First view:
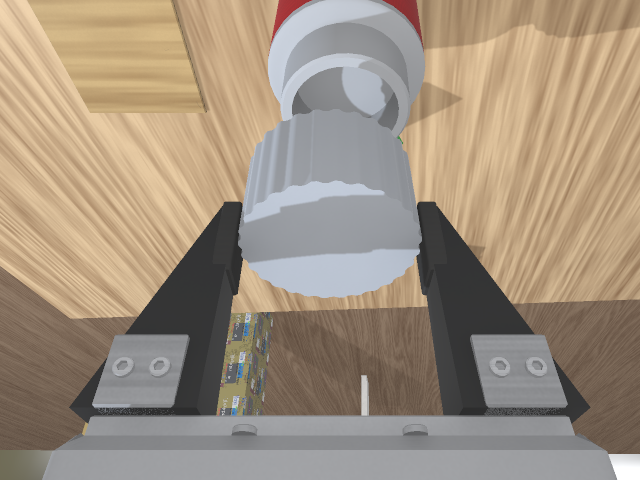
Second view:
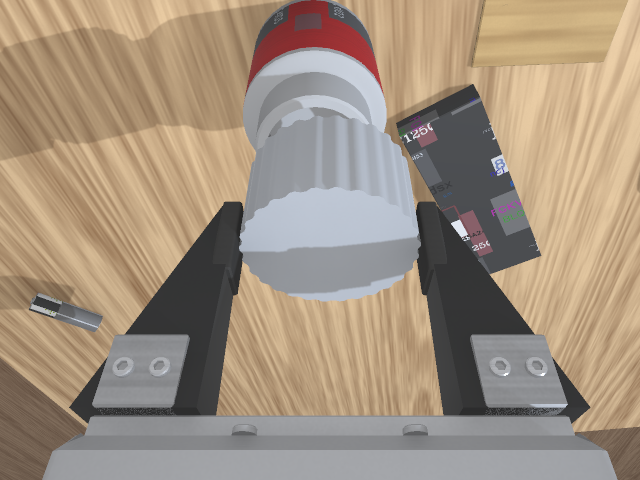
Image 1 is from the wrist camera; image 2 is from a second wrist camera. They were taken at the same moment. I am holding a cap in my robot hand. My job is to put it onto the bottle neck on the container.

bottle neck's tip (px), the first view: (345, 113)
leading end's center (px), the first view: (329, 177)
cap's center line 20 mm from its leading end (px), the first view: (329, 221)
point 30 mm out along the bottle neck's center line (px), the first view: (343, 175)
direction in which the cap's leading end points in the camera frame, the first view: [0.00, -0.76, 0.65]
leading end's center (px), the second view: (329, 181)
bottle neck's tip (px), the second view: (315, 151)
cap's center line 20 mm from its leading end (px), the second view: (329, 226)
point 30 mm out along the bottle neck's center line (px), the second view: (316, 202)
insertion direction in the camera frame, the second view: [-0.03, -0.71, 0.71]
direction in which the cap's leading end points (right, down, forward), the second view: [0.00, -0.76, 0.65]
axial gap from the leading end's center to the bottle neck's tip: 25.8 mm
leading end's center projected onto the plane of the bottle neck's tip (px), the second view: (327, 139)
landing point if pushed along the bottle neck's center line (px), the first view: (332, 125)
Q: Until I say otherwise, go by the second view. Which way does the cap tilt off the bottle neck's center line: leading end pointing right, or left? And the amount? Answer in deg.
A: 1.9 degrees right
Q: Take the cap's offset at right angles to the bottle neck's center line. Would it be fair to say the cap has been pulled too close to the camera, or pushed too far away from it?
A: pulled
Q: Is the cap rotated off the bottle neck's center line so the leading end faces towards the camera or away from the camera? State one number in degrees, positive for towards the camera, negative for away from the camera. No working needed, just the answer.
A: 4.8
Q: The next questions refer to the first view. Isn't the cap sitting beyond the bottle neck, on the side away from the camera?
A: Yes
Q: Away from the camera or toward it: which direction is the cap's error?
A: Away from the camera.
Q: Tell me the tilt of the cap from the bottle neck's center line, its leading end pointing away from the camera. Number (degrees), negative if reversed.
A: 4.8
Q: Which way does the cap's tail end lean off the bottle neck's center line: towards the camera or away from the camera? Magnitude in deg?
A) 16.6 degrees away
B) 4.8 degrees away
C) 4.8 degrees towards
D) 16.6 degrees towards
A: C
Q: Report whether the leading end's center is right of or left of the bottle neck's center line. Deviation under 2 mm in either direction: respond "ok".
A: left
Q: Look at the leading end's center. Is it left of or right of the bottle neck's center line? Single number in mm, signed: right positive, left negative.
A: -4.6
